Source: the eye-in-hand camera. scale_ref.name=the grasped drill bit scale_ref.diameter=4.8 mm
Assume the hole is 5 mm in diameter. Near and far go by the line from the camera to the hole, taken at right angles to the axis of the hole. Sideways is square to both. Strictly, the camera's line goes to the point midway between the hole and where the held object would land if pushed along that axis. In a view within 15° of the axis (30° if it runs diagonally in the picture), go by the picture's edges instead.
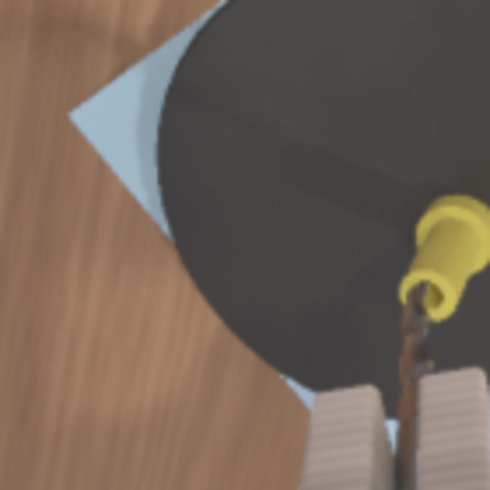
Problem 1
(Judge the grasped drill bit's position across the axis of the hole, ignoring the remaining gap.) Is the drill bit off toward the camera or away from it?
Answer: toward
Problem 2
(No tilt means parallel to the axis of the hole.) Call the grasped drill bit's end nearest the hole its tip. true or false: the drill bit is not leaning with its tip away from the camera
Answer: false
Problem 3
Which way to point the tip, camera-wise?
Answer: Toward the camera.
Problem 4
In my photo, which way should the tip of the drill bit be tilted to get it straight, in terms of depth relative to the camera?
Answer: Toward the camera
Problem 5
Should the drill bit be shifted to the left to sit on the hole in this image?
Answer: No
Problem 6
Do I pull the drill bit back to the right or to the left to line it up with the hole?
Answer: right
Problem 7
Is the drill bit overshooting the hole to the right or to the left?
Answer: left
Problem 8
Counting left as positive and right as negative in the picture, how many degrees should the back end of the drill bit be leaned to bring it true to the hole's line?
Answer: 12°
